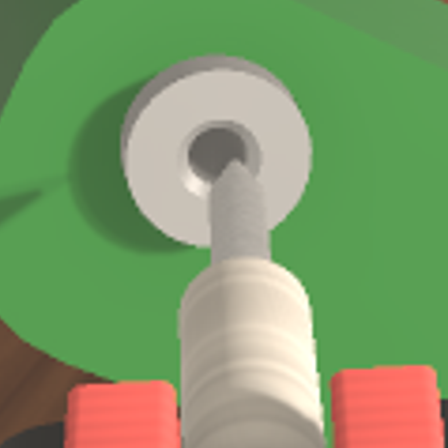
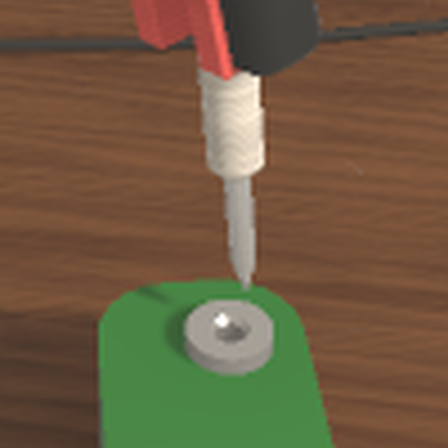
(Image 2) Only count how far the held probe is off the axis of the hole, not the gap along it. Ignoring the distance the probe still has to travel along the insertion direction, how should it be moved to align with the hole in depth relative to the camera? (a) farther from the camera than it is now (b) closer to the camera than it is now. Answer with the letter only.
b
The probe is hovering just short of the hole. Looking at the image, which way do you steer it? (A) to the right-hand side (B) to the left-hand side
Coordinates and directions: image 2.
B
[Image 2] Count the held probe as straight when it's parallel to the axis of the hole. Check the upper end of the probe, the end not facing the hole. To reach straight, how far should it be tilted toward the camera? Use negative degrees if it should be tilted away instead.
4°
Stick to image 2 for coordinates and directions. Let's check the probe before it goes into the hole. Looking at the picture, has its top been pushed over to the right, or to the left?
Left
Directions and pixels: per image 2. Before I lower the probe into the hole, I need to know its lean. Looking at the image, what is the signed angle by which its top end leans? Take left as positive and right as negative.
7°
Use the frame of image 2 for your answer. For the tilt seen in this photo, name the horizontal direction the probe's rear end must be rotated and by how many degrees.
Right, 7°
